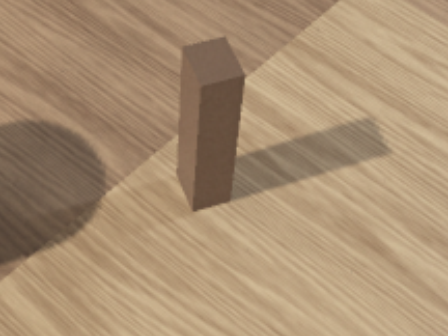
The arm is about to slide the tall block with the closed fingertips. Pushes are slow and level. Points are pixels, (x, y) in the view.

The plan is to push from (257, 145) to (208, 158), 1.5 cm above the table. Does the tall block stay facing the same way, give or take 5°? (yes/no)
no
